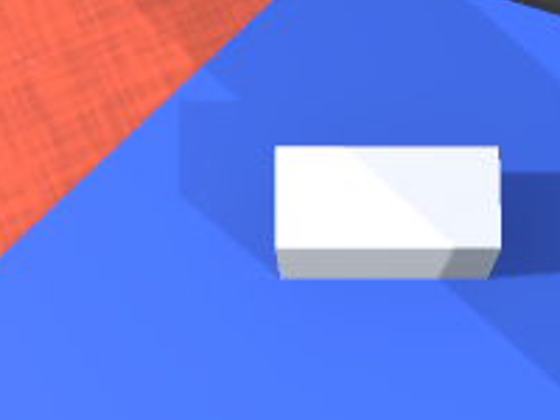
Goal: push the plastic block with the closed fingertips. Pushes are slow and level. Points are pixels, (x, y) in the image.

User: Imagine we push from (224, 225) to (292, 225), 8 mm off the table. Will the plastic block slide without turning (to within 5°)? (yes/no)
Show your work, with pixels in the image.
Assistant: In the image, it goes mostly right.
The center of mass is at (385, 215). Projected to the push's height, it's at (384, 226).
The push's line passes through the center of mass.
Pushing right, through the center of mass, slides it with almost no turn.
Answer: yes
